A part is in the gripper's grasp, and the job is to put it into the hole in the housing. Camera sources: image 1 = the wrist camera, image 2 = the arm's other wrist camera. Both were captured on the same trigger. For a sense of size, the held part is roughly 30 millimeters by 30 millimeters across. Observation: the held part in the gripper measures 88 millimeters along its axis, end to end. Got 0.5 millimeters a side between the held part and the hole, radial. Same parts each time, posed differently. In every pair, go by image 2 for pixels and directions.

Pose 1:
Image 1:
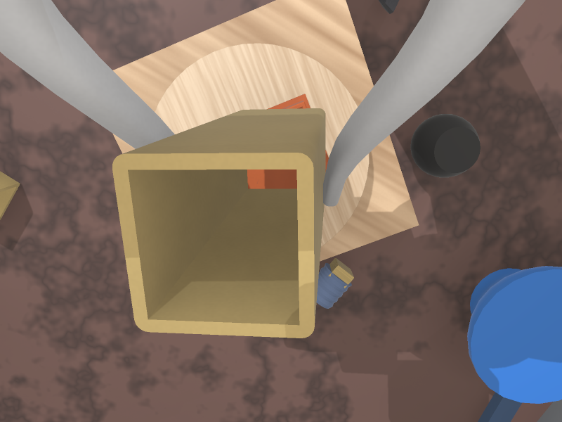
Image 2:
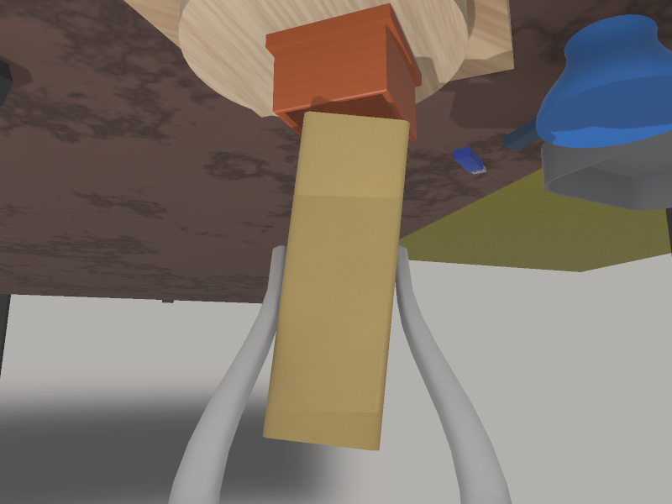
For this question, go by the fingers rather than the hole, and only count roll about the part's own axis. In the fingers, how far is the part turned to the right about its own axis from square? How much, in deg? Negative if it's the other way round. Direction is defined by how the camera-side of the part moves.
-1
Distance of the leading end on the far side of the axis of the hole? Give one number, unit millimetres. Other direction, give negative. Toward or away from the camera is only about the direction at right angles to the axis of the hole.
-5.7
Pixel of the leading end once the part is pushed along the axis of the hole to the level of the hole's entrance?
[356, 119]

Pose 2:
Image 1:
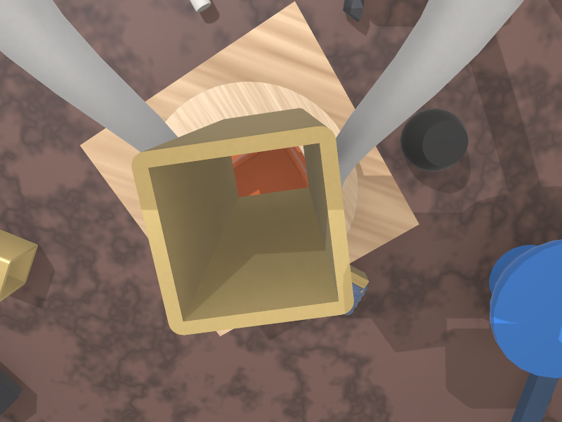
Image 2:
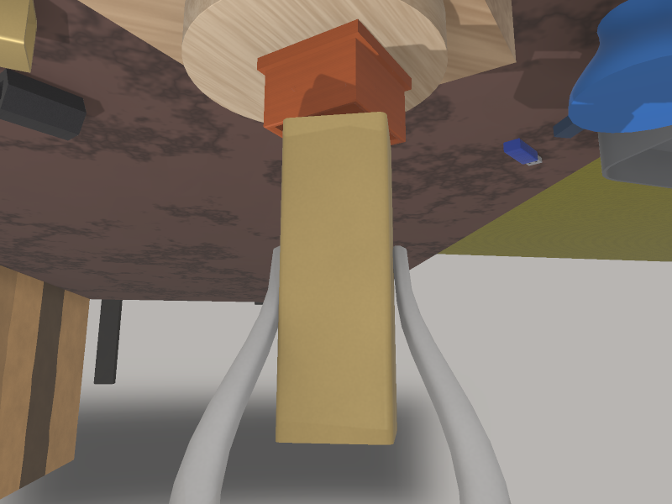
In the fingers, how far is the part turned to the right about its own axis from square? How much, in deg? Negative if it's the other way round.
-8
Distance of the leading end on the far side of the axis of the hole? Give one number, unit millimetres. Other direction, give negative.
-17.3
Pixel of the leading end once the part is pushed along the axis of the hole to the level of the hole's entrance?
[340, 111]

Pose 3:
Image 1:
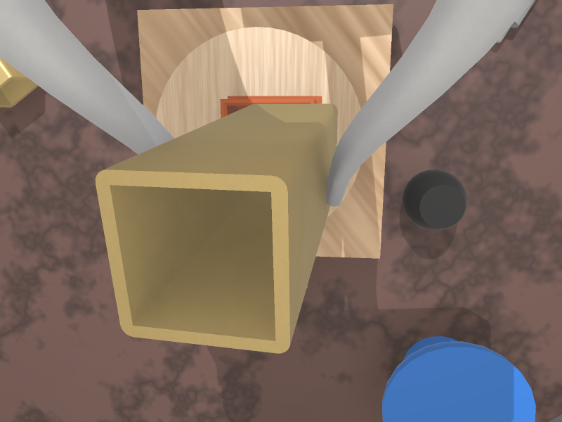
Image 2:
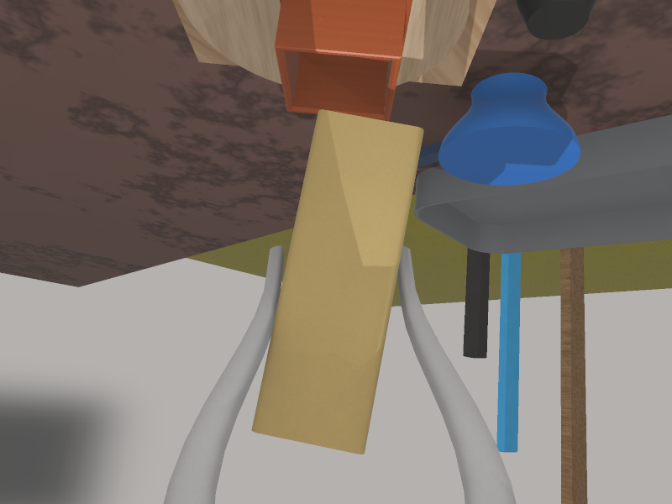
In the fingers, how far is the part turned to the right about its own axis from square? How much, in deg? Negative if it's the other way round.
-1
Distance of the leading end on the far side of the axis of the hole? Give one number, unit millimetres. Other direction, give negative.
-1.1
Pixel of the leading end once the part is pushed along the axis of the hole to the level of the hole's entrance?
[373, 89]
